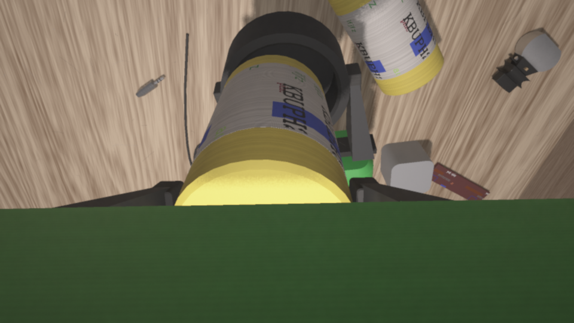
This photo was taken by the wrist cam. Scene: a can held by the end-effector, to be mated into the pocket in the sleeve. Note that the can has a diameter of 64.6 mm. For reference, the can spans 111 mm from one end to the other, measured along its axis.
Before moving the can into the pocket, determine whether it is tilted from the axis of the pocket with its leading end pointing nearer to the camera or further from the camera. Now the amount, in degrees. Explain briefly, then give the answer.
Leading end at [273, 105]
50 mm back along its center line: [270, 147]
If it were straight, that would be at [271, 162]
The difference has a component of 13.8 px nearer to the camera
At about 1.39 px/mm, that's 13.8 / 1.39 = 9.9 mm
Its rear end leans asin(9.9 / 50) = 11° that way, so its leading end points further from the camera
So: Further, 11 degrees

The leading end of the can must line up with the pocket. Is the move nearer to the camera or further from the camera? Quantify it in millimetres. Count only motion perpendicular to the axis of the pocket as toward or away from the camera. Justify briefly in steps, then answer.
Leading end at [273, 105], pocket at [285, 96]
Gap along the axis ≈ 11.1 mm
Pushed straight in, it lands at [274, 95]
Its miss has a component of 0.4 px nearer to the camera
Scale that way ≈ 1.29 px/mm
Offset = 0.4 / 1.29 = 0.3 mm
So: Further, 0.3 mm

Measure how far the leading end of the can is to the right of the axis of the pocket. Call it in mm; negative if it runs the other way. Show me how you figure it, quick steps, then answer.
Leading end at [273, 105], pocket at [285, 96]
Gap along the axis ≈ 11.1 mm
Pushed straight in, it lands at [274, 95]
Its miss has a component of 11.2 px to the left
Scale that way ≈ 1.53 px/mm
Offset = 11.2 / 1.53 = 7.3 mm
So: -7.3
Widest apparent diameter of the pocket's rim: 106 px
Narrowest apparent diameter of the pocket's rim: 90 px
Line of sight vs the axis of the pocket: 34 degrees
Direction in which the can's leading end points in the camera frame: [-0.01, -0.56, 0.83]
